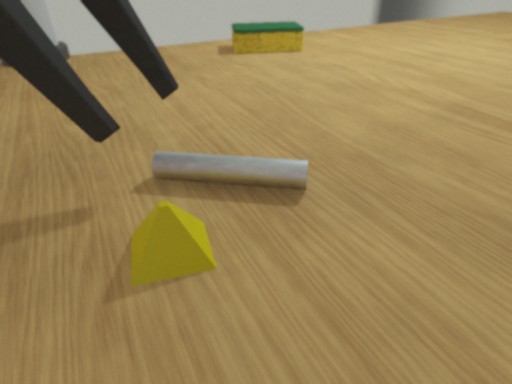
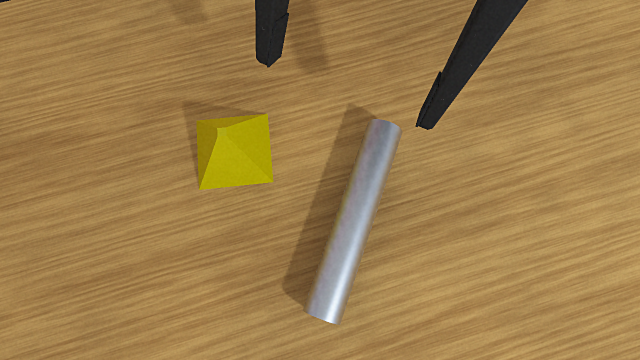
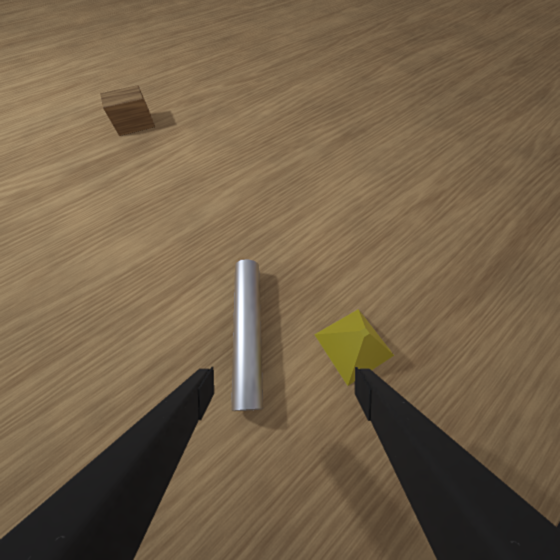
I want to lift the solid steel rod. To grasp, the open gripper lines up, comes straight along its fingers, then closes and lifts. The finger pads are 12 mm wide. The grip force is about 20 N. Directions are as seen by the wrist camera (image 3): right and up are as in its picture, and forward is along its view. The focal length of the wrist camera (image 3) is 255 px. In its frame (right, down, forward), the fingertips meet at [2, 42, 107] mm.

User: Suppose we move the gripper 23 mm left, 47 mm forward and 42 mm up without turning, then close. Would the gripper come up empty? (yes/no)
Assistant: yes

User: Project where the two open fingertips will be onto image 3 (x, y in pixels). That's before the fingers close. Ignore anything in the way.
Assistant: [196, 280] and [293, 279]

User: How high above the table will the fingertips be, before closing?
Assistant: 30 mm
